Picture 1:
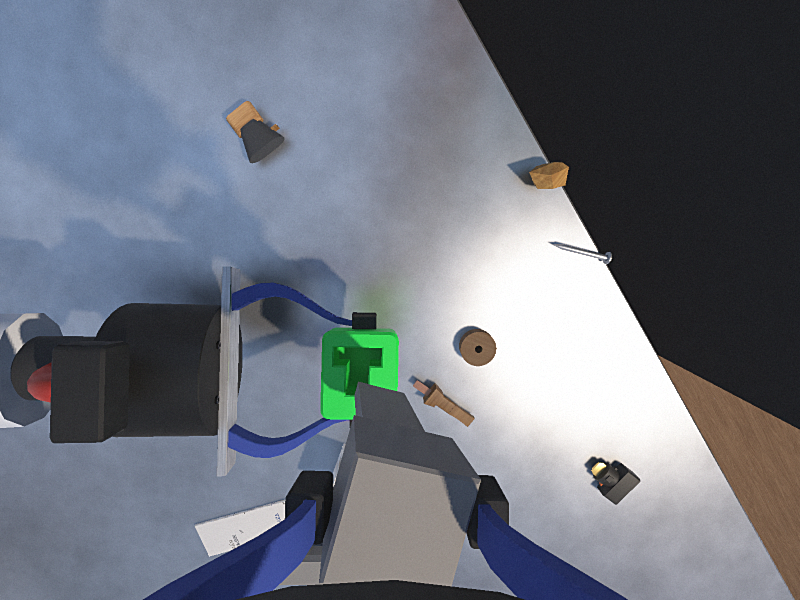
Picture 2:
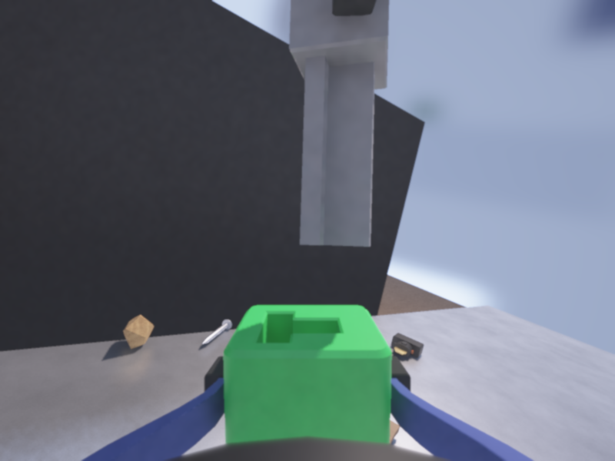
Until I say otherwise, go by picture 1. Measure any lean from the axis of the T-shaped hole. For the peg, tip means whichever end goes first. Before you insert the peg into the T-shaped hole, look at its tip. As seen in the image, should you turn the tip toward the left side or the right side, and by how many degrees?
The right side, 5 degrees

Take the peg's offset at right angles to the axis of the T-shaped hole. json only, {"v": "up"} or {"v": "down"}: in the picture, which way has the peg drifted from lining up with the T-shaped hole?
{"v": "down"}

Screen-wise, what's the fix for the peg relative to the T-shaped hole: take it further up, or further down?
Take it further up on the screen.

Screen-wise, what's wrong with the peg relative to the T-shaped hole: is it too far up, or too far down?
It's too far down on the screen.

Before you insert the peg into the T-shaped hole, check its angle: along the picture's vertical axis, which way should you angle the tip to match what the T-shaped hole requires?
Down

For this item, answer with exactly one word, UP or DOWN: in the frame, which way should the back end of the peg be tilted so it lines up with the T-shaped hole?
UP

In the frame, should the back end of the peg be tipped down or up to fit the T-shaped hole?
up

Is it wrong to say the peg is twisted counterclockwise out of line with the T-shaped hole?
Yes

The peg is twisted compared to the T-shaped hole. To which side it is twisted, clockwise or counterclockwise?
Clockwise

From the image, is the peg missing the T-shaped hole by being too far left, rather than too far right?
No

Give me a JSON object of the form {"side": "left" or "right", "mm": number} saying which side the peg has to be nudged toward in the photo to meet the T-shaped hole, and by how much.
{"side": "left", "mm": 12}
